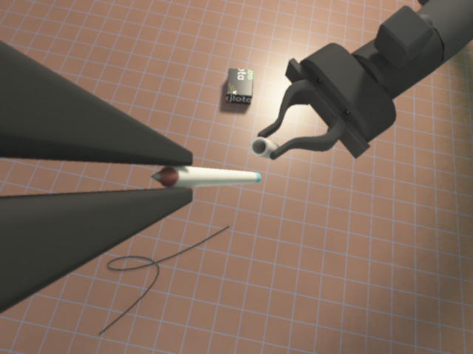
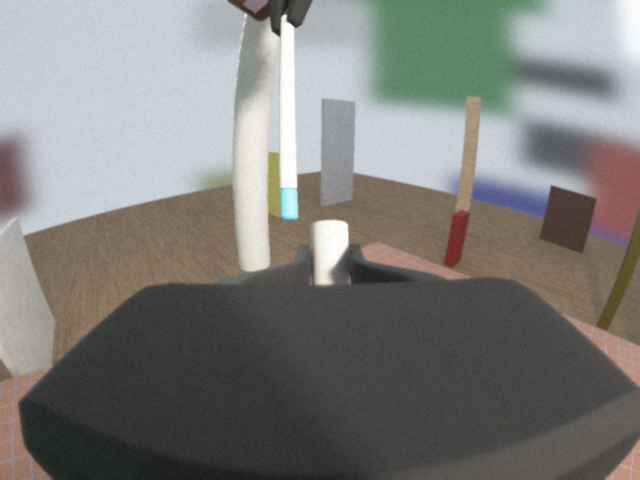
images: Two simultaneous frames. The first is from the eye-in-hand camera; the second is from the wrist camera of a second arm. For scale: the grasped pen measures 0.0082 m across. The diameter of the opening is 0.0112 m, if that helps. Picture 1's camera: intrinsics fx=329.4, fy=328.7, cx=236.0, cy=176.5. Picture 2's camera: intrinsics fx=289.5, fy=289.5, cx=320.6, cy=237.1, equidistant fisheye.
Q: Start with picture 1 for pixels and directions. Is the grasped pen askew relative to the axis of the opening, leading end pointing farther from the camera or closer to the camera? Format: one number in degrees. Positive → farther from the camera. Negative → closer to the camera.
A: 4
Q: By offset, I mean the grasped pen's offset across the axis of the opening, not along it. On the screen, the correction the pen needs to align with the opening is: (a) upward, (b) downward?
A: (a) upward
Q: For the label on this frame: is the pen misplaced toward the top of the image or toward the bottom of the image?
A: Bottom
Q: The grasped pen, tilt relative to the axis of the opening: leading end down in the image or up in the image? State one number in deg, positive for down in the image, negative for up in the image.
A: 1
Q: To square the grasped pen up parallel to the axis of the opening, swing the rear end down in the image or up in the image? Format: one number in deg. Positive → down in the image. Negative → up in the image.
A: 1
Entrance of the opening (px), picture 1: x=259, y=146
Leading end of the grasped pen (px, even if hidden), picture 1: x=256, y=178
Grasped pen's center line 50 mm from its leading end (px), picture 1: x=237, y=177
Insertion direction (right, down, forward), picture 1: [0.35, 0.00, 0.94]
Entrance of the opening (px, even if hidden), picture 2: x=329, y=224
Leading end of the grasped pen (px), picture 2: x=289, y=219
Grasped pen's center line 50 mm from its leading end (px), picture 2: x=286, y=124
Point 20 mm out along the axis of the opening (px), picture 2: x=328, y=178
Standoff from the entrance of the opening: 6.2 mm
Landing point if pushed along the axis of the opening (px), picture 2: x=288, y=232
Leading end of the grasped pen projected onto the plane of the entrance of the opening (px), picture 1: x=258, y=178
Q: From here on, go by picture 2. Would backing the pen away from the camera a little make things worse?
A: Yes
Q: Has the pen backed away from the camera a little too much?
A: Yes
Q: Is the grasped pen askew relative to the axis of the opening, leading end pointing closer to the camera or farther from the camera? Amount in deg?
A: Farther, 3°
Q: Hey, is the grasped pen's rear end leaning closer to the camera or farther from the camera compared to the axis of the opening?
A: Closer
